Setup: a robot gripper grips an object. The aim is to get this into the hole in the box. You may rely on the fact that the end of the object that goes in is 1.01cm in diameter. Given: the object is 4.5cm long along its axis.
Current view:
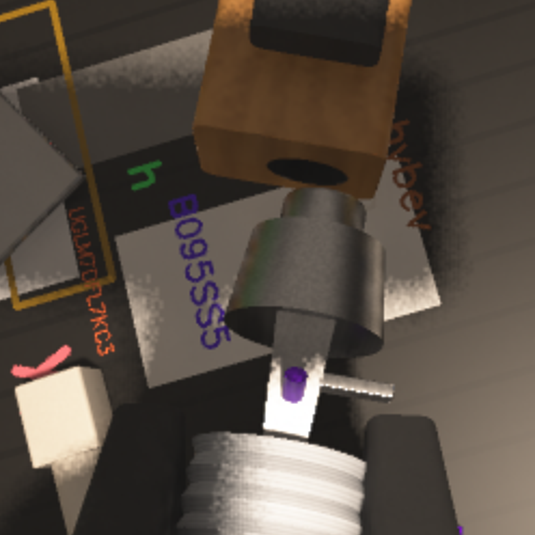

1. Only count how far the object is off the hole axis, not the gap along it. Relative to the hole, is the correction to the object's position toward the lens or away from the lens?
Away from the lens
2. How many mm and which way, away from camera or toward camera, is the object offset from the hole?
10.5 mm toward the camera.
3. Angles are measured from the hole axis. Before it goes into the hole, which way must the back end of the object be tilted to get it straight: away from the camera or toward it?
The back end must be tilted 8° away from the camera.
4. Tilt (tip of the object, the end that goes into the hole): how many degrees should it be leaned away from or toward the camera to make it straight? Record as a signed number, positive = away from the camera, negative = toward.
-8°
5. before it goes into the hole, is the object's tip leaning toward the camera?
no
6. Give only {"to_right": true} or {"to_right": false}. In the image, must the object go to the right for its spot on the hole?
{"to_right": false}
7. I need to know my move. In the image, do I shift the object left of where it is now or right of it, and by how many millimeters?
Left of it, 2.9 mm
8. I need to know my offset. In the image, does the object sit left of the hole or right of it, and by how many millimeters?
Right of it, 2.9 mm
